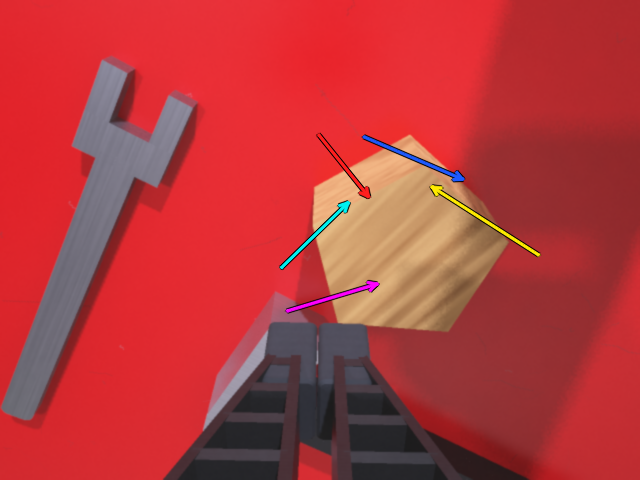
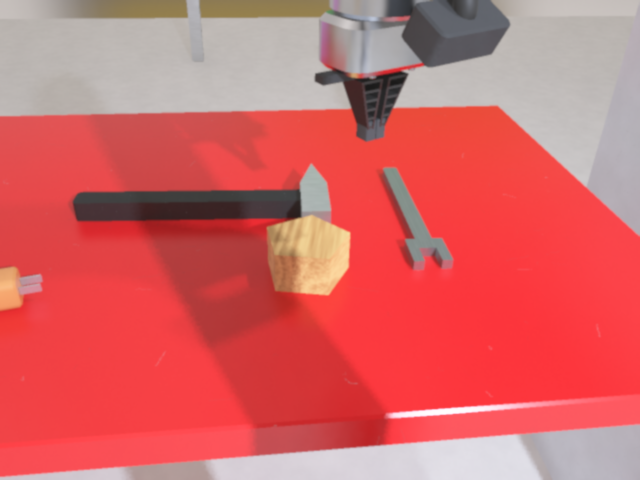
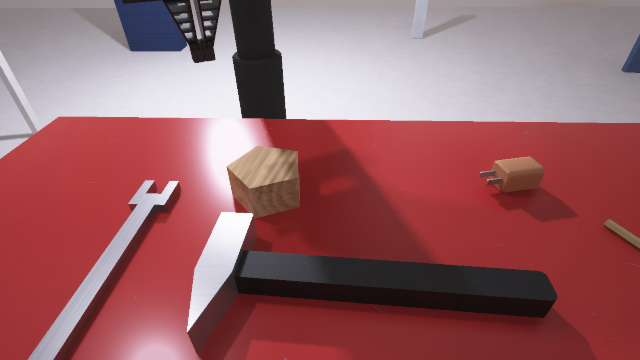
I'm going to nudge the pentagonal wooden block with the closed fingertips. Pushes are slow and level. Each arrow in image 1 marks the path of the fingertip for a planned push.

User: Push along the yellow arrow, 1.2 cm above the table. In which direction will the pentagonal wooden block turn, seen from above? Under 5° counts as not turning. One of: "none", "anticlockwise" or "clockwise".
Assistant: anticlockwise
